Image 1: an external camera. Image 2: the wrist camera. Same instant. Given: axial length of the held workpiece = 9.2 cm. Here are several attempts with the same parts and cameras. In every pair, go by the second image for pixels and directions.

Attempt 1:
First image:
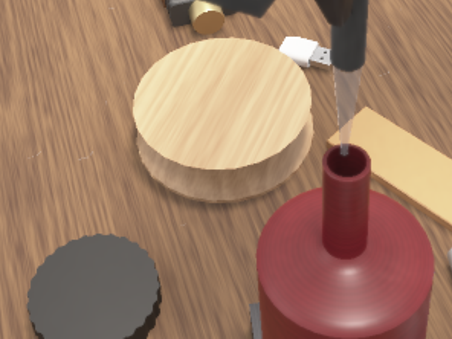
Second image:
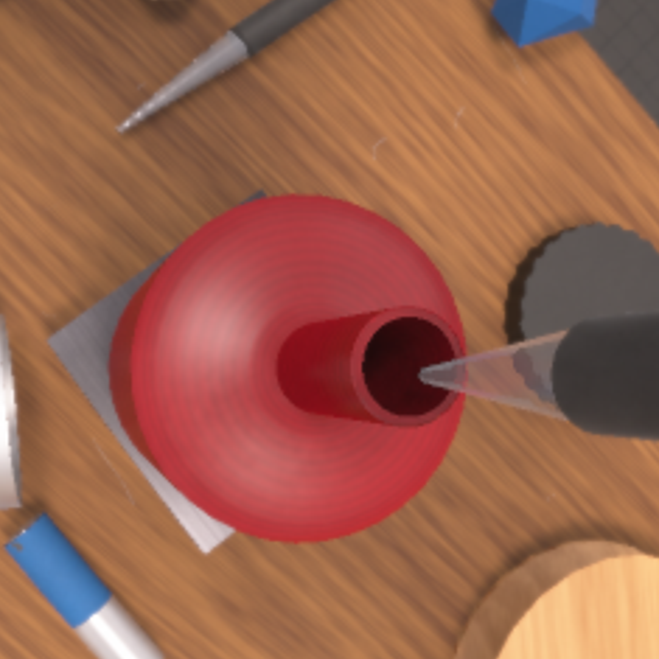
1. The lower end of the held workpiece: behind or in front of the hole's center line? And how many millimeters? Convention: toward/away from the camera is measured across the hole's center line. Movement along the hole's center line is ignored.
Behind, 1.3 mm

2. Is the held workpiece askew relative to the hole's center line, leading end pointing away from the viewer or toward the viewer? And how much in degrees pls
Away, 1°

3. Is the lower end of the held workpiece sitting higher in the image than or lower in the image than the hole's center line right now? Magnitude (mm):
Lower, 1.1 mm
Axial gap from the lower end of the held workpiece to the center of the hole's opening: 2.1 mm

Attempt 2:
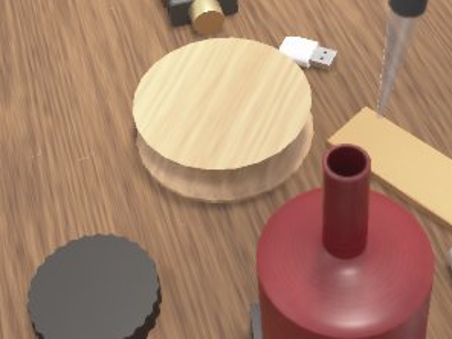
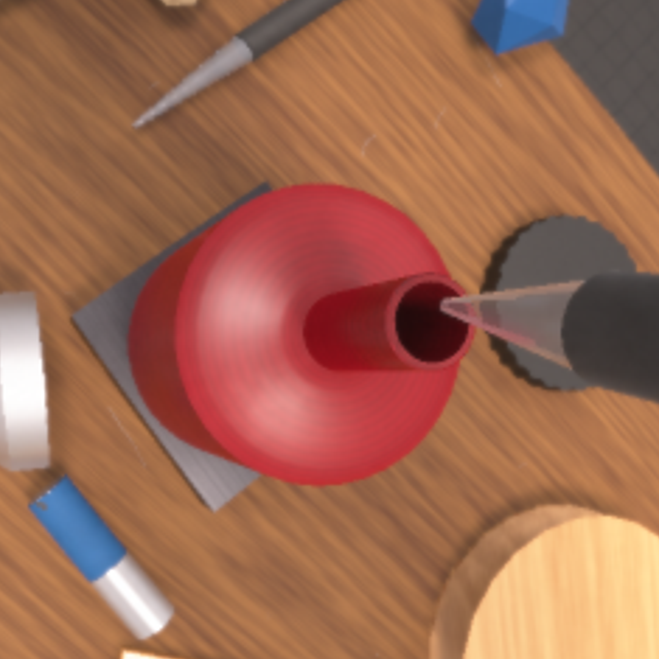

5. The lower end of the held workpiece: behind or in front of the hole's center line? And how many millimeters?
In front, 10.1 mm

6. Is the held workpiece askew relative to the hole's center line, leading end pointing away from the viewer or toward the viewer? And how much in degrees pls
Away, 7°

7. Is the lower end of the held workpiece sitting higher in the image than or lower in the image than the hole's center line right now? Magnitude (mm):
Higher, 2.0 mm
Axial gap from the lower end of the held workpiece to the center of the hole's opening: 26.5 mm

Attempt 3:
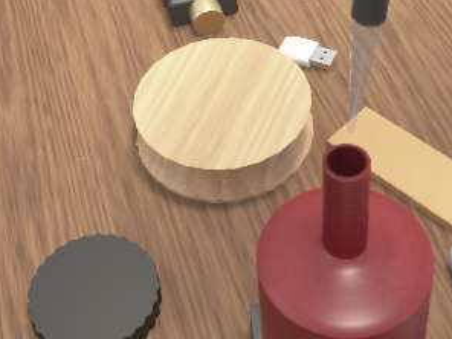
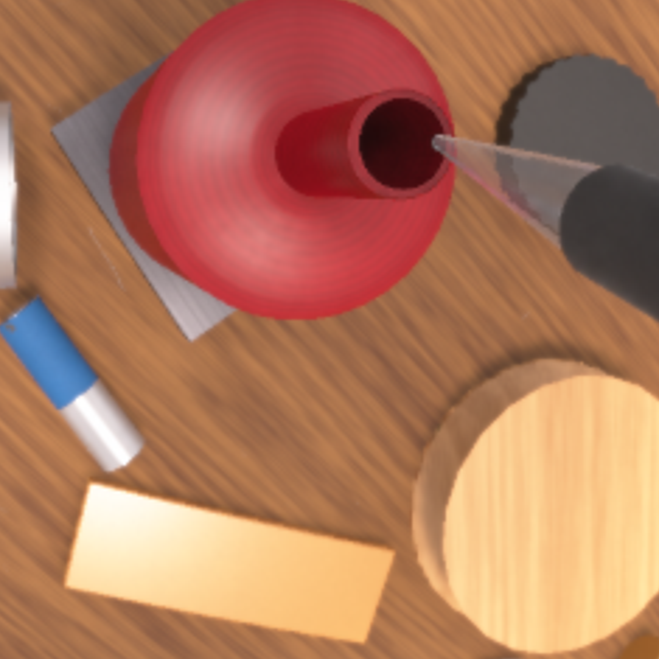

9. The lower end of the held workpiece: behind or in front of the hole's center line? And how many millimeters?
In front, 0.9 mm

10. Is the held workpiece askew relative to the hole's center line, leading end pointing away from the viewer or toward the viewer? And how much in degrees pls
Away, 4°

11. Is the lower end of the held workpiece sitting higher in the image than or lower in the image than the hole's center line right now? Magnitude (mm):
Lower, 0.2 mm
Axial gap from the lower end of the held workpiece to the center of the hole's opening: 14.3 mm

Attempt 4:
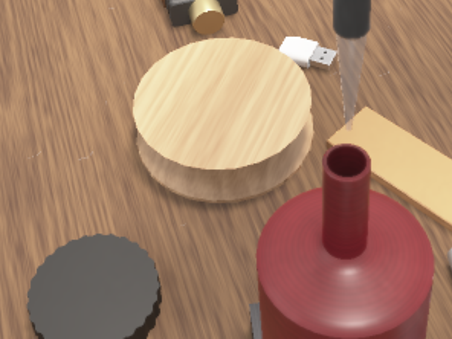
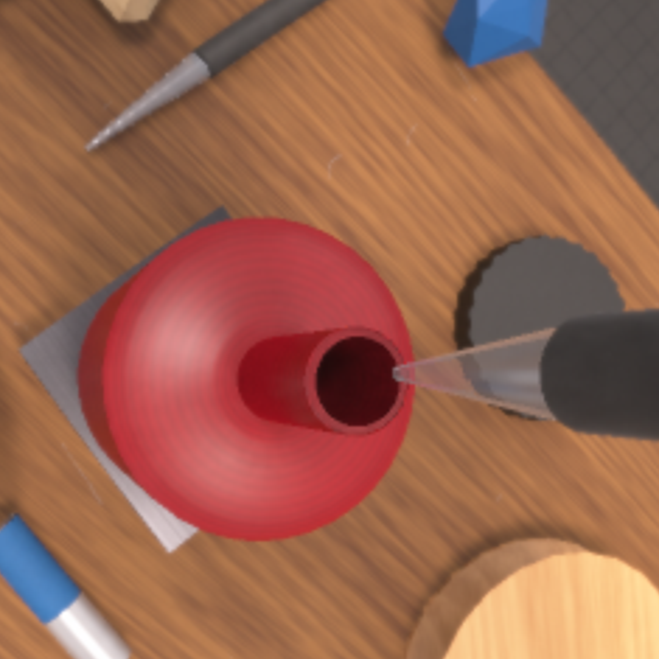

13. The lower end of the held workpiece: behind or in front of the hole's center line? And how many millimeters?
In front, 1.0 mm

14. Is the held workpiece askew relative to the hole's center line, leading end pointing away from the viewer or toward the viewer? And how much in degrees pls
0°

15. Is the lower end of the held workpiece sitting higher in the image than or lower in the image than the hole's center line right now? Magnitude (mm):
Higher, 1.1 mm
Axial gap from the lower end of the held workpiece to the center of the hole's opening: 17.2 mm

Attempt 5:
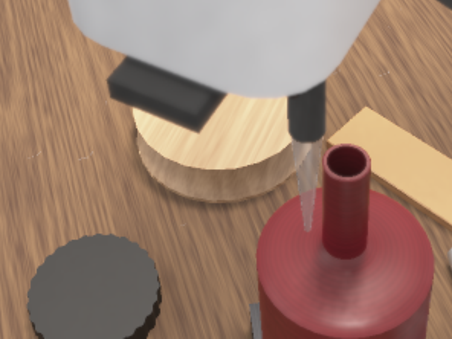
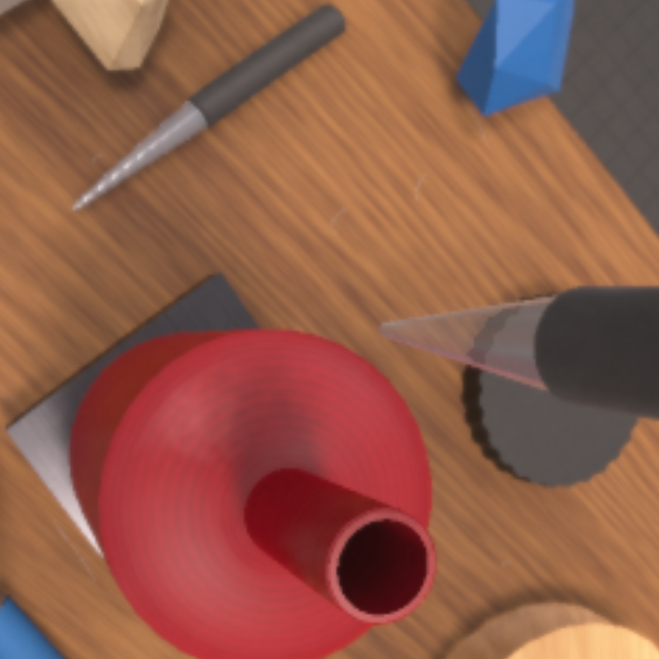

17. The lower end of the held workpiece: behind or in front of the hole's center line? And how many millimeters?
In front, 9.5 mm

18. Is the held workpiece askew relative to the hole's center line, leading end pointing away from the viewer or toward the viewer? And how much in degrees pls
Toward, 1°

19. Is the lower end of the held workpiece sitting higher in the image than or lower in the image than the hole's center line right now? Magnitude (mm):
Higher, 28.9 mm
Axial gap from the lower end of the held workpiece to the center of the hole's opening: 2.7 mm
